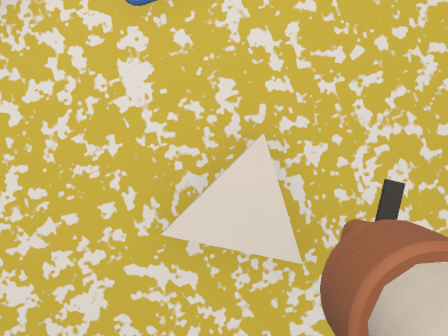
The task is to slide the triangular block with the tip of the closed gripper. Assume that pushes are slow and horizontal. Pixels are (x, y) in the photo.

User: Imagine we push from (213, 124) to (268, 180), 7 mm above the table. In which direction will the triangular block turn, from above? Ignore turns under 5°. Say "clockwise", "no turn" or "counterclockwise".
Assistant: clockwise
